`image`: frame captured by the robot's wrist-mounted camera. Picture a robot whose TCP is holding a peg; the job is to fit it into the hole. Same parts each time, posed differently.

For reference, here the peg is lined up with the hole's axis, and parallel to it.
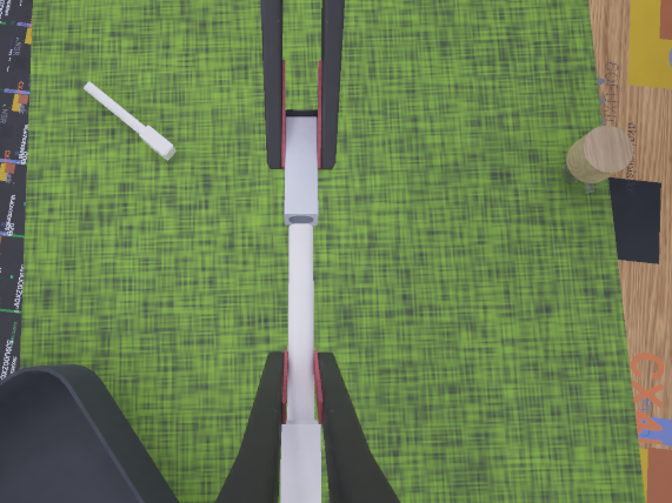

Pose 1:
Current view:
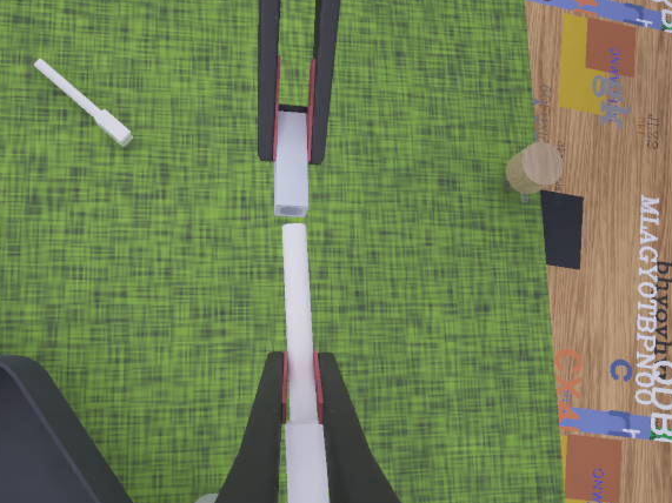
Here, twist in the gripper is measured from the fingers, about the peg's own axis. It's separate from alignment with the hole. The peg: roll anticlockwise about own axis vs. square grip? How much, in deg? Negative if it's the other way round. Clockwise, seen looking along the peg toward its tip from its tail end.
0
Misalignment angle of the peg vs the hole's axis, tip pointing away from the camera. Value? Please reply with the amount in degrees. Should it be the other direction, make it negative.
0
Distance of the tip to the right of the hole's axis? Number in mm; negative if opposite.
0.9
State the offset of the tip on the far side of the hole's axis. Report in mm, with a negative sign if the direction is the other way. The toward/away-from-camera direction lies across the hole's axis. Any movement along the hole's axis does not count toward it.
-4.8
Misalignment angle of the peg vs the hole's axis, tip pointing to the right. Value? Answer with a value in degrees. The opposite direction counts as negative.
-2
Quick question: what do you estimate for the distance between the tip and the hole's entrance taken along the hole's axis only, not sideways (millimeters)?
7.8

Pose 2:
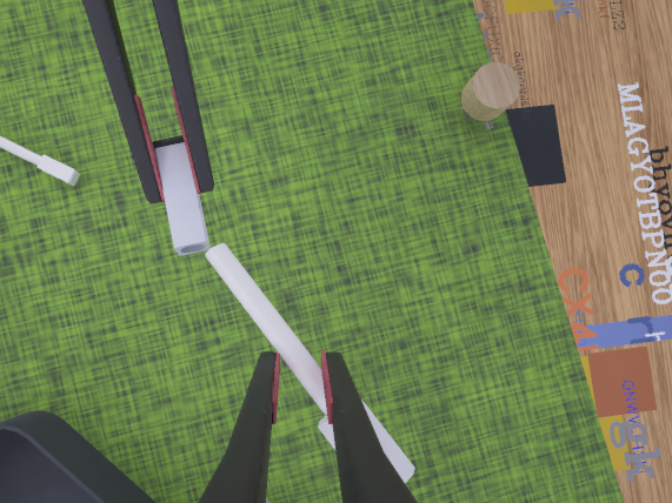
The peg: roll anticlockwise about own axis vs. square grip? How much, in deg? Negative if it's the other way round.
-31
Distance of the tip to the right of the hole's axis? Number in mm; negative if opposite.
6.5
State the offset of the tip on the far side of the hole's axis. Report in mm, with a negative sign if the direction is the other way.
-8.0
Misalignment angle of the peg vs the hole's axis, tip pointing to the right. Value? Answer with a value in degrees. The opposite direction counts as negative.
-24
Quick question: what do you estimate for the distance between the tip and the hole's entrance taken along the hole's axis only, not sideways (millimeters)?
4.6

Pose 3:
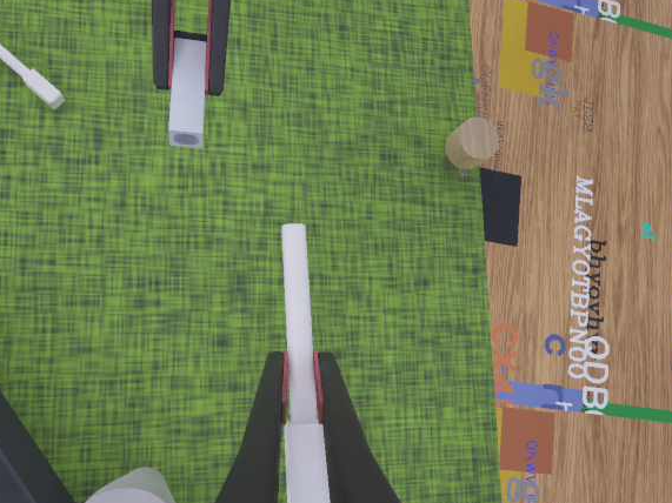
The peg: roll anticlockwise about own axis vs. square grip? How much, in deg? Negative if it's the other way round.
-6
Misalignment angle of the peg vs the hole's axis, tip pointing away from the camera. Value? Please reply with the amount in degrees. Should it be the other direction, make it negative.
0
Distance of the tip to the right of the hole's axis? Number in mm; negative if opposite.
33.3
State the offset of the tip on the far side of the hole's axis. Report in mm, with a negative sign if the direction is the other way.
3.6
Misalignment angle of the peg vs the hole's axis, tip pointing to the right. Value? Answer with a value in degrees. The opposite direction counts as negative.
-2
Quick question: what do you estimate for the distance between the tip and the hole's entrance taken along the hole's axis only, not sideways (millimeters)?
26.9
